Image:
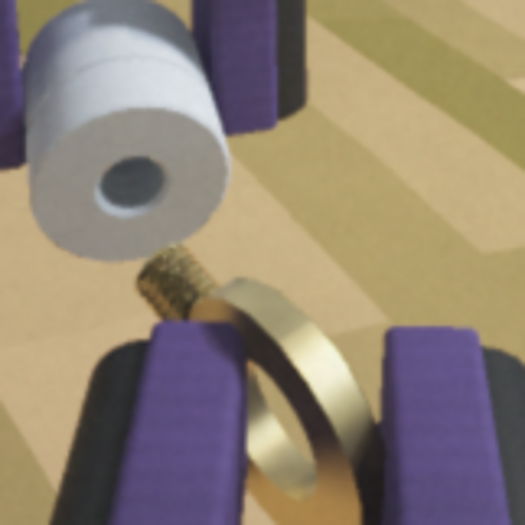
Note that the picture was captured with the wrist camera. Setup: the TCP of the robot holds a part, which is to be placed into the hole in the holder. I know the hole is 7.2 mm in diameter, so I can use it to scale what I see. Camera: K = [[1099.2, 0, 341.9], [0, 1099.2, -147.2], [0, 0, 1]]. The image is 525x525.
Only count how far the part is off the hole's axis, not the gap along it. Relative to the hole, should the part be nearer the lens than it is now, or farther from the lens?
Farther
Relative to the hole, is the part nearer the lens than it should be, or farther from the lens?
Nearer
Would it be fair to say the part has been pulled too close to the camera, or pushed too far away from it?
pulled
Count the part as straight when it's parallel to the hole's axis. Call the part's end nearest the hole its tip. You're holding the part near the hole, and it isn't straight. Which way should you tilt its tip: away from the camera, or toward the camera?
away
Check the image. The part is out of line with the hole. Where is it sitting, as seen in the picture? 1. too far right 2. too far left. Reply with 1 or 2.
1
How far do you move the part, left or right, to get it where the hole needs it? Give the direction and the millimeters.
1.1 mm left
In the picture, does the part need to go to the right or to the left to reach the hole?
It needs to go to the left.
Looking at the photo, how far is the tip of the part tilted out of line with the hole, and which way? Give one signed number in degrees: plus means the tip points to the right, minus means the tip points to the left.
-25°
